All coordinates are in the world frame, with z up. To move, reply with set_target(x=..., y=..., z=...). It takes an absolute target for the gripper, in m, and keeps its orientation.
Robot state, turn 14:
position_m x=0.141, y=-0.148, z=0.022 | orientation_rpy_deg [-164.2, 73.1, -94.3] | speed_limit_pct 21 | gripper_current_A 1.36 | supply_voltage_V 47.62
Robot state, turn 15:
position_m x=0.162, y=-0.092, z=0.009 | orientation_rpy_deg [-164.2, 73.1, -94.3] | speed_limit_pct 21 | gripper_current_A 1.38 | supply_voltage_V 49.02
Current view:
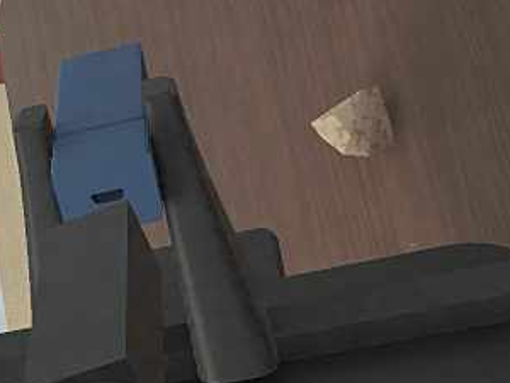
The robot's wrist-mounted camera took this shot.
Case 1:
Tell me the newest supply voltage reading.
49.02 V
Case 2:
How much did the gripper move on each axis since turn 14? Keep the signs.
x=0.021, y=0.056, z=-0.013
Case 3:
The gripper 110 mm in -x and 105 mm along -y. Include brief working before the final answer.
Now at x=0.162, y=-0.092, z=0.009
Move by x=-0.110, y=-0.105, z=0.000
x: 0.162 - 0.110 = 0.052
y: -0.092 - 0.105 = -0.197
z: 0.009 + 0.000 = 0.009
Final answer: set_target(x=0.052, y=-0.197, z=0.009)
